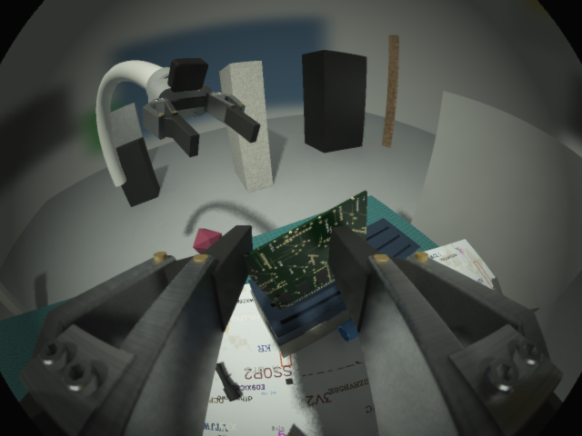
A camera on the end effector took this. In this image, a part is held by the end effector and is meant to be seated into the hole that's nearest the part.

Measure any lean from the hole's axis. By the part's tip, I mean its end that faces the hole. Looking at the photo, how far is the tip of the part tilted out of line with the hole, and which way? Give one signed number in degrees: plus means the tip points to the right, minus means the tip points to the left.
10°

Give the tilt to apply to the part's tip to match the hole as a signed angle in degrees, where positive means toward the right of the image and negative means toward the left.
-10°

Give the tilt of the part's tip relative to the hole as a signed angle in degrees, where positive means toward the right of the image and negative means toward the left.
+10°

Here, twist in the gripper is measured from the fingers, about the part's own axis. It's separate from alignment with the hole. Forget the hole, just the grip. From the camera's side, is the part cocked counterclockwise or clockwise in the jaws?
counterclockwise

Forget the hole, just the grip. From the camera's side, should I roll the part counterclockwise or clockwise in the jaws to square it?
clockwise

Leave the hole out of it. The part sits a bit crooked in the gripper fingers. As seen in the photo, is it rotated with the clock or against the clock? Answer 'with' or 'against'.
against

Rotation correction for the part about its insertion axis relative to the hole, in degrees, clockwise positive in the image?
-4

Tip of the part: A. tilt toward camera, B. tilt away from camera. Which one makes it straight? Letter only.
A

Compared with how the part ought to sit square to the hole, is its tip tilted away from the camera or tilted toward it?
Away from the camera
